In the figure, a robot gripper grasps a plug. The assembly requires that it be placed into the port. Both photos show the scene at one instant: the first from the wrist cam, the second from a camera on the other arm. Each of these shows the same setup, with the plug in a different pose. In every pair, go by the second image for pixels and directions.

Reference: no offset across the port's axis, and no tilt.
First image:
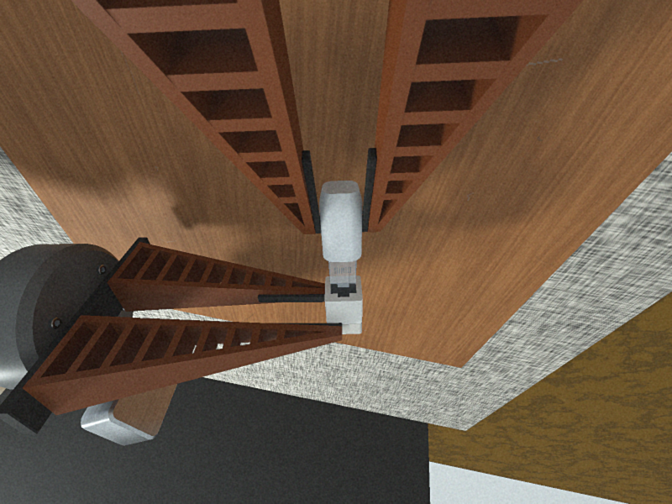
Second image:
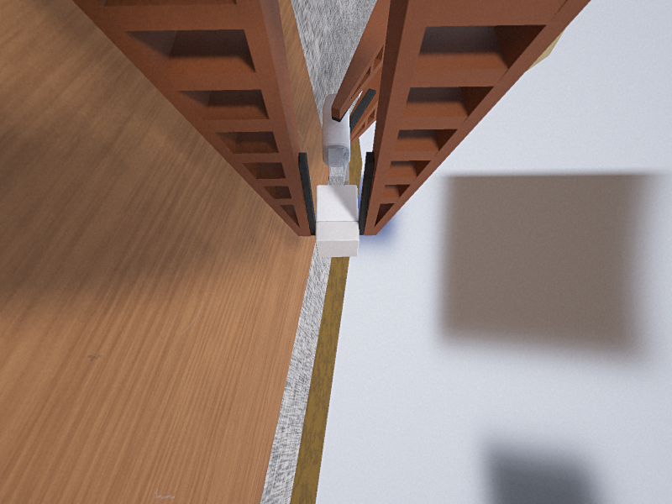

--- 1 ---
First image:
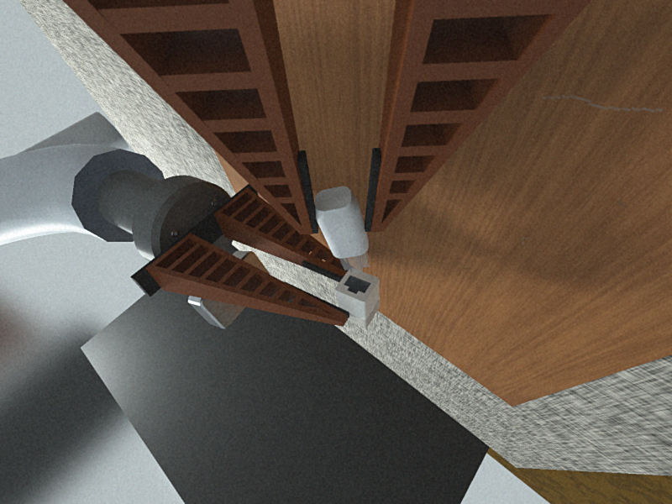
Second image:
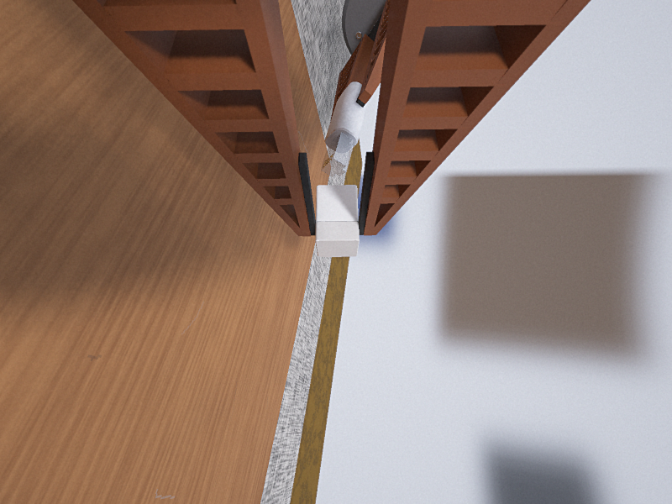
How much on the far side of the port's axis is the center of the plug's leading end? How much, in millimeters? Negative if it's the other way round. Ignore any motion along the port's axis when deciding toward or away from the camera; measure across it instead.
-0.2
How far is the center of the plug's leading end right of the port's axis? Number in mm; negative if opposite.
-1.5
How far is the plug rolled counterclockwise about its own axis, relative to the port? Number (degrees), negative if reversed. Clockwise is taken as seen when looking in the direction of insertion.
32
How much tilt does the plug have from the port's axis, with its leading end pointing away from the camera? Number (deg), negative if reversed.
0
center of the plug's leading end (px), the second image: (333, 168)
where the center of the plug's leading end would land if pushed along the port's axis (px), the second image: (333, 196)

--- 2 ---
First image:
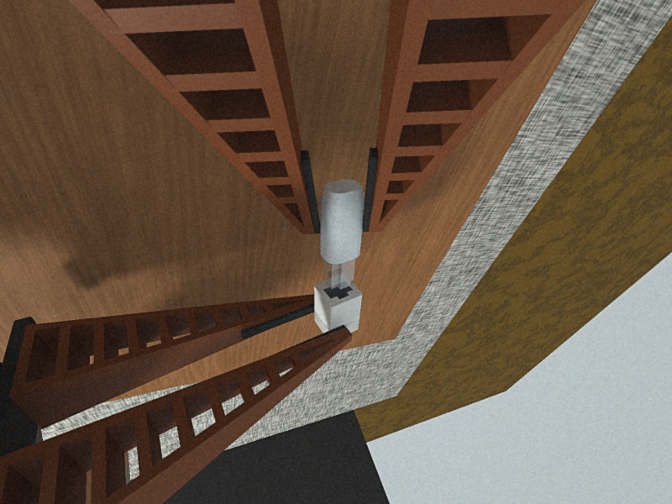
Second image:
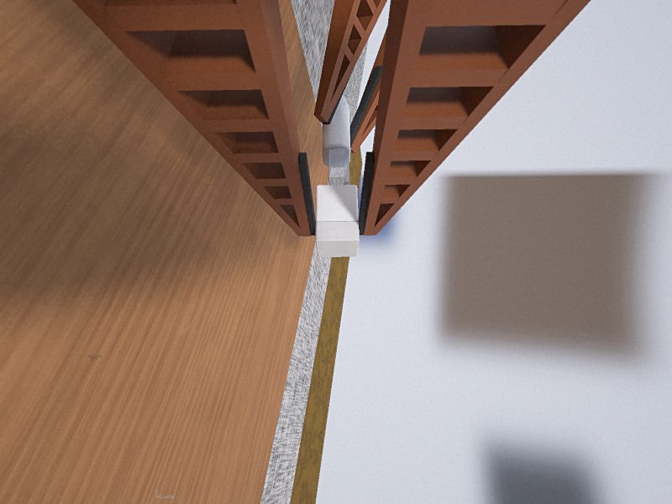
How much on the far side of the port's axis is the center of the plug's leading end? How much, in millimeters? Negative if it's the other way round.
0.1
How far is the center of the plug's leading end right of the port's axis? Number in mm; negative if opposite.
0.1
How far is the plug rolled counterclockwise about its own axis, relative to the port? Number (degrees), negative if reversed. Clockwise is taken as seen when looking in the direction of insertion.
0
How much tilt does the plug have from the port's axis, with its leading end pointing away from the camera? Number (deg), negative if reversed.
0
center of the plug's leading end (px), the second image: (336, 185)
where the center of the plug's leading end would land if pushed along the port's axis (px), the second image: (336, 196)
